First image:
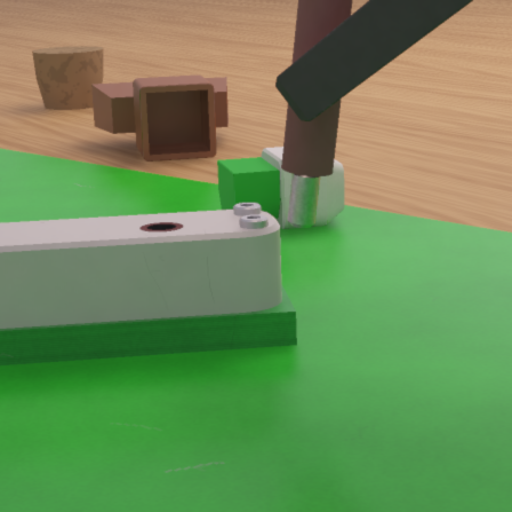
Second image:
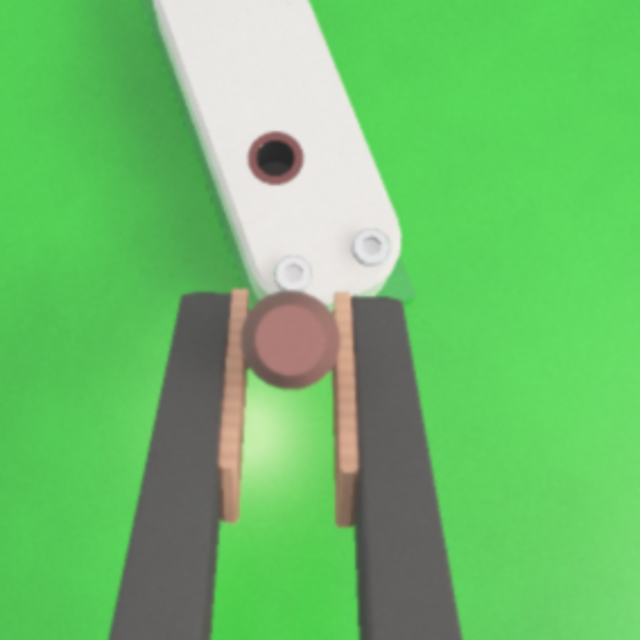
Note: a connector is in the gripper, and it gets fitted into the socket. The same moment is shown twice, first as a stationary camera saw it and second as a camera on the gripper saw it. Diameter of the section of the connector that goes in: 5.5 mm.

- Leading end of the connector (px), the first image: [301, 225]
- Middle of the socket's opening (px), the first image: [161, 227]
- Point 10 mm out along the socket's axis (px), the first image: [158, 177]
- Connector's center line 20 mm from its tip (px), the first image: [312, 123]
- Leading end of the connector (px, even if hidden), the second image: [290, 339]
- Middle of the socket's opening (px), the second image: [275, 158]
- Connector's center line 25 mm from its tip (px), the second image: [290, 339]
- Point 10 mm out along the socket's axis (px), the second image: [275, 136]
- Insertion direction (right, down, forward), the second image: [0.05, 0.26, 0.96]
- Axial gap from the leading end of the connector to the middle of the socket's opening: 0 mm
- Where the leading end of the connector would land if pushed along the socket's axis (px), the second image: [290, 340]
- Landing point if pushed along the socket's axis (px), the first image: [301, 227]
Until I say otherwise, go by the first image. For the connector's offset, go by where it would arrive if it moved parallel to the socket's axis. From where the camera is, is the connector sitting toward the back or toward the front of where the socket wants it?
front
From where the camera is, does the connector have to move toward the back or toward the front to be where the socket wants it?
back
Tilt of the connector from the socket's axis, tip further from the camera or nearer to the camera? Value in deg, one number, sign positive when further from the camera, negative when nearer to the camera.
3
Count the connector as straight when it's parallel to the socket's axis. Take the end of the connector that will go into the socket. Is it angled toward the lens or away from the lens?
Away from the lens
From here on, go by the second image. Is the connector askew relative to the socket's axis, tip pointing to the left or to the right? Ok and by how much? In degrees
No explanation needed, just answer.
Right, 1°
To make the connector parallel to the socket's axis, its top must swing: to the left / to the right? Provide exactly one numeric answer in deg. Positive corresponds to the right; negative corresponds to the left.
1
